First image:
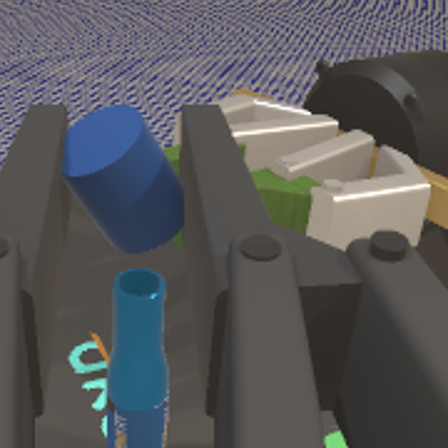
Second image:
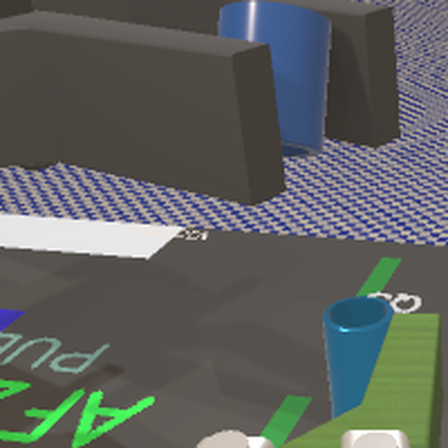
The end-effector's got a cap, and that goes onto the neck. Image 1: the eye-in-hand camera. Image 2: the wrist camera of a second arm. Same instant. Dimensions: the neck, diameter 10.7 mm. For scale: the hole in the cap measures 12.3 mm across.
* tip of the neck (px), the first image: x=139, y=282
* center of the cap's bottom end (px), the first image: x=149, y=218
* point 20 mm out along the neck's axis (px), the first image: x=140, y=198
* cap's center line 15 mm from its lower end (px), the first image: x=109, y=157
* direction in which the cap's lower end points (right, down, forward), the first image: [0.45, 0.76, 0.48]
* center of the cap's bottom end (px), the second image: x=267, y=149
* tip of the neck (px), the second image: x=358, y=312
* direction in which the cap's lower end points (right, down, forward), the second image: [-0.06, 1.00, -0.05]
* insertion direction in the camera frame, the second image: [0.02, 0.90, 0.44]
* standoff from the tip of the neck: 24 mm
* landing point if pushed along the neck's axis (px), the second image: x=285, y=294
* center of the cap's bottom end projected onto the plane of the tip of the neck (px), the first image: x=147, y=324

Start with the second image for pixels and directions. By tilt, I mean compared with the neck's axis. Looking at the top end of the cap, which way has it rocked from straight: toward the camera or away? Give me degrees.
Away from the camera, 28°

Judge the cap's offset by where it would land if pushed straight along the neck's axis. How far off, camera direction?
8 mm too far from the camera.

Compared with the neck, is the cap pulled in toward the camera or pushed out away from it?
Pushed out

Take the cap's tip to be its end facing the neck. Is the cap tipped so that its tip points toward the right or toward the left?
Its tip points toward the left.

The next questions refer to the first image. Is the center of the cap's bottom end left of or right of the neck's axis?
right

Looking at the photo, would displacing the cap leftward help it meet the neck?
Yes

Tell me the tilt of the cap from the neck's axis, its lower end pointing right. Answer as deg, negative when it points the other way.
+26

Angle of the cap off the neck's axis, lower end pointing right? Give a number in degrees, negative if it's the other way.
+26
